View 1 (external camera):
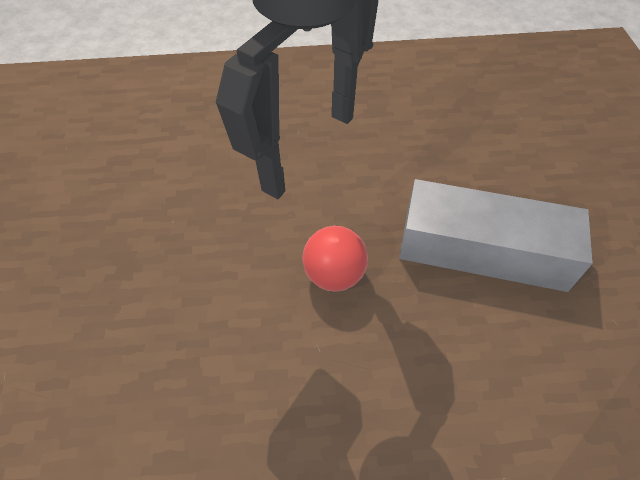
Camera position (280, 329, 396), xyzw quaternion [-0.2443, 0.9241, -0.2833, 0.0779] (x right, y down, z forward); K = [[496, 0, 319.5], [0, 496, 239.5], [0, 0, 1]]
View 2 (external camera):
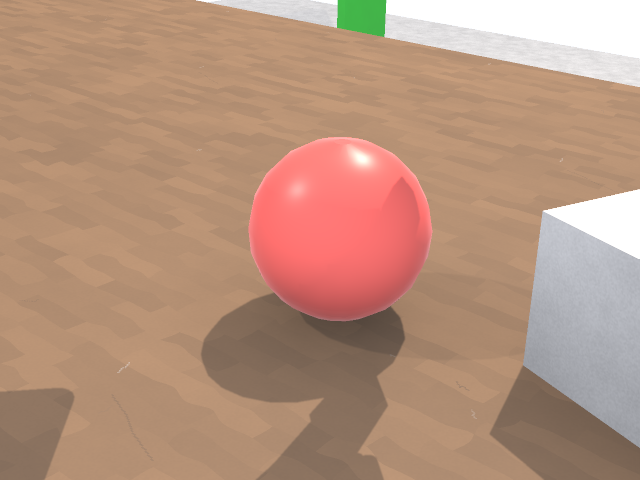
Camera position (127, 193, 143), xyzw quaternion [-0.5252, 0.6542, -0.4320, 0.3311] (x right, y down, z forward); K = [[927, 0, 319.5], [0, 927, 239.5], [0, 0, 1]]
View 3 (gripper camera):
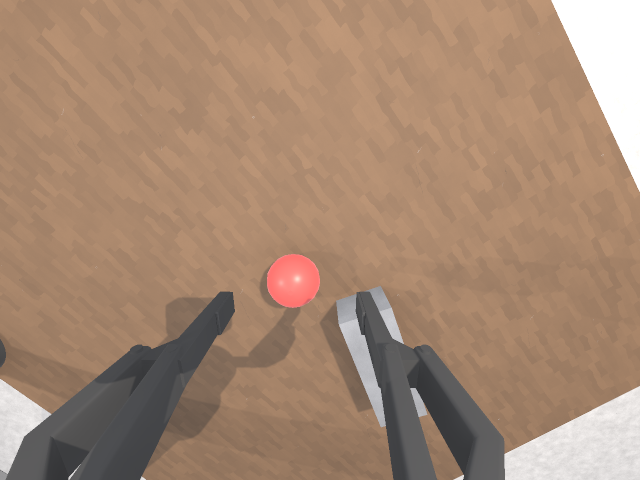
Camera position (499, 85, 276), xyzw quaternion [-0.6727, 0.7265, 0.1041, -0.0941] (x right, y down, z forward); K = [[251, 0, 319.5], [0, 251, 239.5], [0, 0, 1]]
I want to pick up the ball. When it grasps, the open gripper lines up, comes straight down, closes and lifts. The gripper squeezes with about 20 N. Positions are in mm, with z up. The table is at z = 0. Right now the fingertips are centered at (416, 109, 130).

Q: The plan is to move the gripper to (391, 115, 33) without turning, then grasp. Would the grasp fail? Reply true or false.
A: false
